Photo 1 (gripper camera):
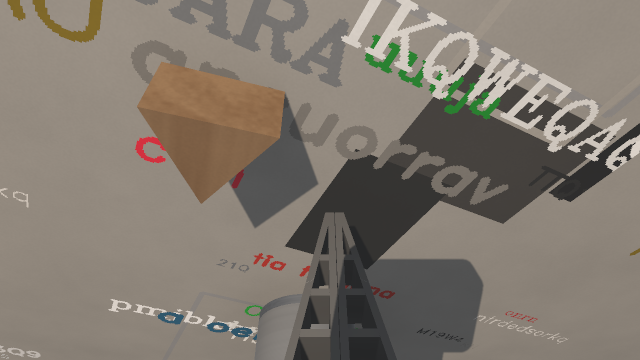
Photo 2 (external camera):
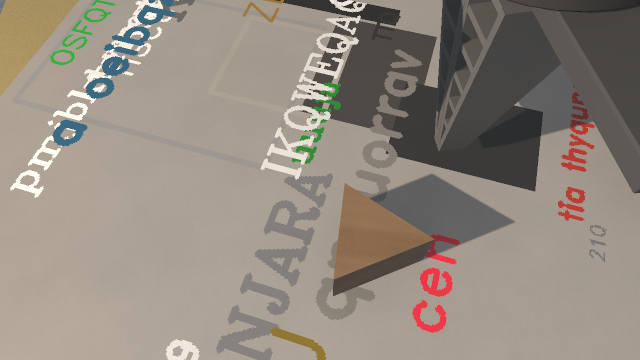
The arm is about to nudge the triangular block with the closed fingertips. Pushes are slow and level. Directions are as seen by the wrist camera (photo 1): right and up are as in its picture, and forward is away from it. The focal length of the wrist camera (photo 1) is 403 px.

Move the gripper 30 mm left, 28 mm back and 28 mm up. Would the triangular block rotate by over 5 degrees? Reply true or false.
true

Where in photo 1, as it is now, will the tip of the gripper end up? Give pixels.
(234, 135)
